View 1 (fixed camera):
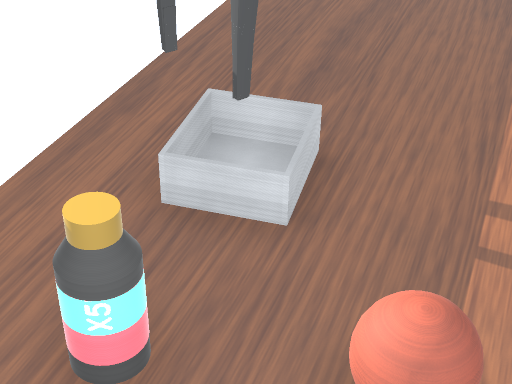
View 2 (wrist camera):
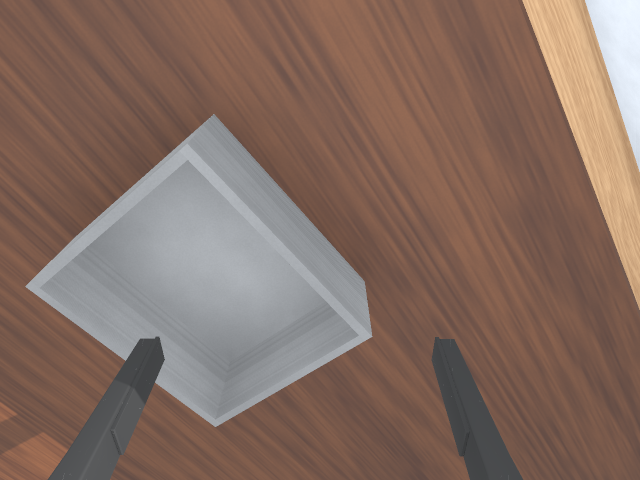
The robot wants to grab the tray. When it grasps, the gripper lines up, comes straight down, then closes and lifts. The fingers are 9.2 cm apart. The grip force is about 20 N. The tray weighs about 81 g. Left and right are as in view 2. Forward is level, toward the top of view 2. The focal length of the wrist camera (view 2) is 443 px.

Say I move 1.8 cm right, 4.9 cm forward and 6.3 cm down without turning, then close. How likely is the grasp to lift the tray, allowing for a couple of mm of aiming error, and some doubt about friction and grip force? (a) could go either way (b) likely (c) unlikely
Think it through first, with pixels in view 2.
Open fingertips: (235, 149) and (459, 149)
Their height above the table: 1.0 cm
Way in: a finger hits the tray at (219, 191).
Answer: c

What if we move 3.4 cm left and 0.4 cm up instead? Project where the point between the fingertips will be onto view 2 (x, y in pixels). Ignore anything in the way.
(195, 355)

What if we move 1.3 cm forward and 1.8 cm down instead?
(299, 286)

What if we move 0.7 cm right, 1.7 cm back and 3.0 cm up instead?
(316, 463)
